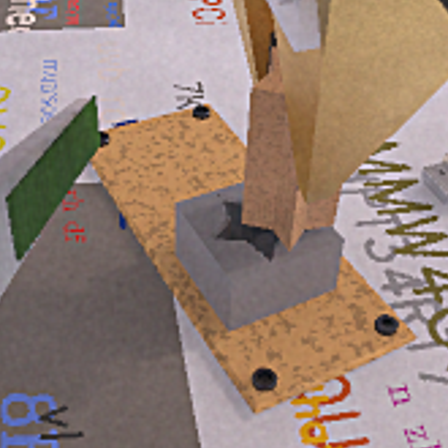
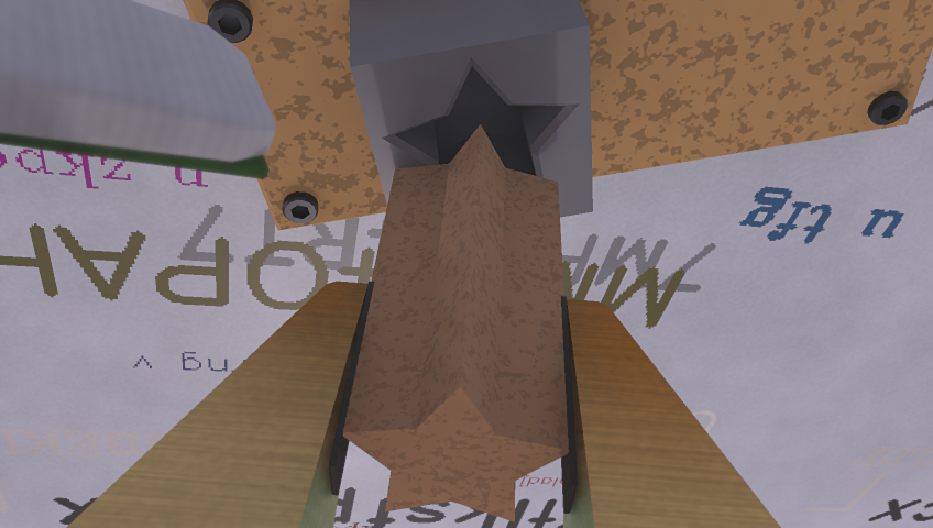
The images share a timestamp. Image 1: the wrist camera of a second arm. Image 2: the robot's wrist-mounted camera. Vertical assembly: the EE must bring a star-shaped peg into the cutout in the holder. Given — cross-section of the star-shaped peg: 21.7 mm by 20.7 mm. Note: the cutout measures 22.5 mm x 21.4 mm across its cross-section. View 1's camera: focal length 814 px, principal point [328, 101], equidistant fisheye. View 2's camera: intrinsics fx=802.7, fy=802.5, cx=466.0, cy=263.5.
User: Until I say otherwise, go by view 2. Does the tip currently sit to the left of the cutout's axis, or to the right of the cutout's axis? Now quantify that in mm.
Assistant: 2.4 mm left

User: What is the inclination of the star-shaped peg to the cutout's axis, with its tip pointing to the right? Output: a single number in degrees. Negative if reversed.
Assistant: 8

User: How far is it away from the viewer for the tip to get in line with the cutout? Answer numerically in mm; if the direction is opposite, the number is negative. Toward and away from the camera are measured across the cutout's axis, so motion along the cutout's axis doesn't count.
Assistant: -6.5

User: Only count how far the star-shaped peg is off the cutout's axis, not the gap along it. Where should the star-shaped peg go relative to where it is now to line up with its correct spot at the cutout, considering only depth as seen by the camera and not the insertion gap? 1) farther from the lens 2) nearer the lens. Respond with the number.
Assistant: 2

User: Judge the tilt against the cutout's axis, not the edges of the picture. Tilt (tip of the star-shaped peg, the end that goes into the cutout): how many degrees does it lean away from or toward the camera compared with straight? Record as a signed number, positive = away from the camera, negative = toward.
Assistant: 6°

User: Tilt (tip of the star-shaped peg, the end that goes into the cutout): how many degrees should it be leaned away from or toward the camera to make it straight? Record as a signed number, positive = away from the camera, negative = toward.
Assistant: -6°

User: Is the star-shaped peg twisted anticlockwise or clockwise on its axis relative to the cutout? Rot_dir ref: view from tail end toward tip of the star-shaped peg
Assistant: clockwise

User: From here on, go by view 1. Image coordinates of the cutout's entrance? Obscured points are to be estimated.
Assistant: [258, 221]

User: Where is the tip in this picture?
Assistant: [287, 212]

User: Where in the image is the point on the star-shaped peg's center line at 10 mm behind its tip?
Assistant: [291, 185]

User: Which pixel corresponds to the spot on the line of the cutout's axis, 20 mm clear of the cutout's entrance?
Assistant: [264, 154]

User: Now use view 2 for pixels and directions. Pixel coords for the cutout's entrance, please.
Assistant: [483, 146]

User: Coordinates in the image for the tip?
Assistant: [474, 196]

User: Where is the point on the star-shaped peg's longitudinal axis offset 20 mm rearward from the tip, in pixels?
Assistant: [466, 297]

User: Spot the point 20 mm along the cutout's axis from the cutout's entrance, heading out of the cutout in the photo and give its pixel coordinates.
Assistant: [504, 252]

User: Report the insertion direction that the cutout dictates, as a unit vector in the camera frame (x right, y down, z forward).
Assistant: [-0.11, -0.71, 0.70]

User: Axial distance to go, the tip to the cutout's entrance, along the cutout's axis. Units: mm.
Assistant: 2.1 mm

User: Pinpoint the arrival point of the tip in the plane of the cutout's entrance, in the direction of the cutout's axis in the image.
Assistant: [473, 186]

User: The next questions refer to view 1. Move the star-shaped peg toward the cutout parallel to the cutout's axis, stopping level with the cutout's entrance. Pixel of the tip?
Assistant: [286, 219]

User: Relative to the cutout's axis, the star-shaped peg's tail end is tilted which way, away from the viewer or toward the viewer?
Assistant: toward

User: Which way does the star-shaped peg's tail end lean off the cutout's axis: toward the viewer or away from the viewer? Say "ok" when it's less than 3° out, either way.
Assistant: toward

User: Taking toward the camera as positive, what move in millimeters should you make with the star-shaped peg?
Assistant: 1.9 mm

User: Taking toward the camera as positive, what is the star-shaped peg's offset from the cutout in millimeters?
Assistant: -1.9 mm
